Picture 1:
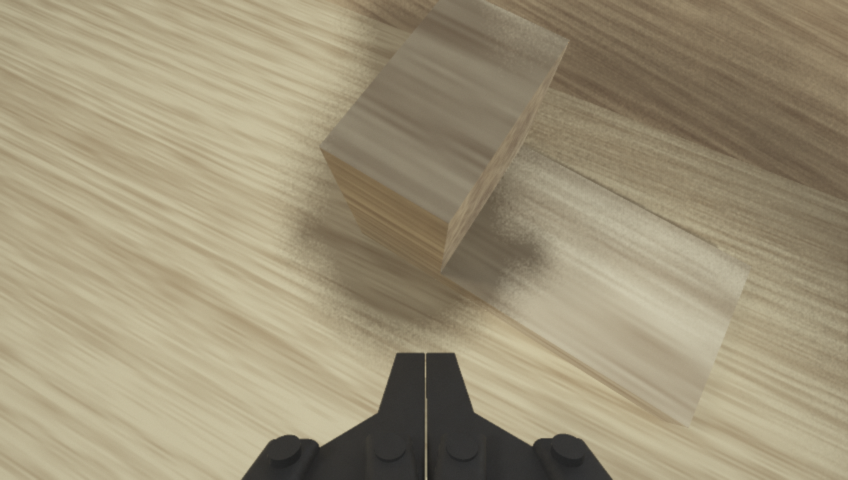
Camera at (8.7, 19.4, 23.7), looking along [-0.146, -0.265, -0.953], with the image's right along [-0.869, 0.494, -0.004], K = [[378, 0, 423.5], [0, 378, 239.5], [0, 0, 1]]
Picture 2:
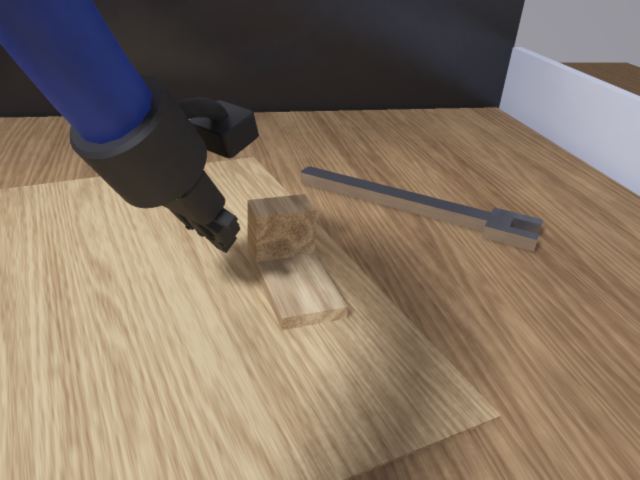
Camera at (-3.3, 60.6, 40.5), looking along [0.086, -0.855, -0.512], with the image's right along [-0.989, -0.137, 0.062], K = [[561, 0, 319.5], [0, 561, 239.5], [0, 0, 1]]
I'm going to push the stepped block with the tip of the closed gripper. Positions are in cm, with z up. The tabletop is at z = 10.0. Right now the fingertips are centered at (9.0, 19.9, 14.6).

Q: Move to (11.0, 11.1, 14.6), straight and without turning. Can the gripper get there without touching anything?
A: Yes

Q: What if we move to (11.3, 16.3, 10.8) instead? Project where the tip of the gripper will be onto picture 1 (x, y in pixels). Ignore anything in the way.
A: (313, 313)

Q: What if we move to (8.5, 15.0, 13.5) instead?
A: (356, 215)

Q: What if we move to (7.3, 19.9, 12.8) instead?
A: (477, 349)

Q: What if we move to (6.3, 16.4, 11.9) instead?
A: (445, 236)

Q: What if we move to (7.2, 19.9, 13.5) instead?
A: (485, 345)

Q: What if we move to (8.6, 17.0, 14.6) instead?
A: (382, 266)
